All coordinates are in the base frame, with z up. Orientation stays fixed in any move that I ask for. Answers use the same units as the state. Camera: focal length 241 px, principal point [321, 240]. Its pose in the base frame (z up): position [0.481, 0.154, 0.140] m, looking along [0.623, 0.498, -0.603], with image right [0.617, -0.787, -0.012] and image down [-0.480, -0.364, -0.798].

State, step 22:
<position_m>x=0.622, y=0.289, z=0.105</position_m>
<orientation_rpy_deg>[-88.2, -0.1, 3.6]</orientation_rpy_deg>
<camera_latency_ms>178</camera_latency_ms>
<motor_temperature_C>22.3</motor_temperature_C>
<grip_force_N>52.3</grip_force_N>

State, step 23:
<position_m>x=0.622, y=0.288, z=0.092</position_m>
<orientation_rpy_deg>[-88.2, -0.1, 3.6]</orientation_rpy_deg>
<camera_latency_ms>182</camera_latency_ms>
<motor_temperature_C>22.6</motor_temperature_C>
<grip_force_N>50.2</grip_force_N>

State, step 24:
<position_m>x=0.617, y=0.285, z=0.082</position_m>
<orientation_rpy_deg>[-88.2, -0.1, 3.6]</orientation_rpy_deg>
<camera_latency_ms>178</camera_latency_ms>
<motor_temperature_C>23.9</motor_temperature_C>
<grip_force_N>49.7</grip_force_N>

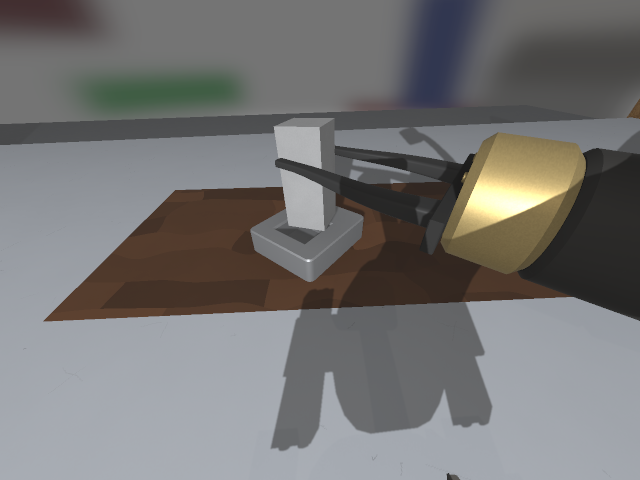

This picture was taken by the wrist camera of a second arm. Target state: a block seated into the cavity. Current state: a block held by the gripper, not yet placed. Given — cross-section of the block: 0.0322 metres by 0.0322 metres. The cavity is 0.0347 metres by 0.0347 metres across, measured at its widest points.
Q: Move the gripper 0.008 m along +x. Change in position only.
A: x=0.008, y=0.000, z=0.000
